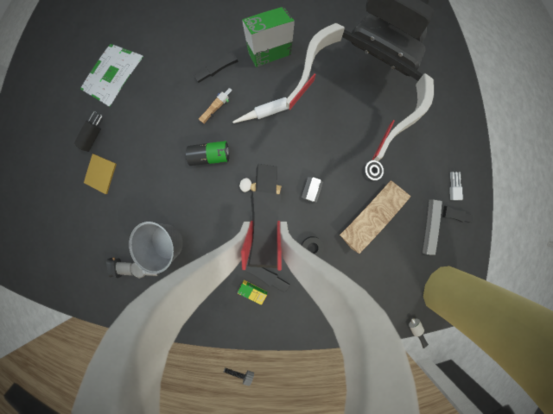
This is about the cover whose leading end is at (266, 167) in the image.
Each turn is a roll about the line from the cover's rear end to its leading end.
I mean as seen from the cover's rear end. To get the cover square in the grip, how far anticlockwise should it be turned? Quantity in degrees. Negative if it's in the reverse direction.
15
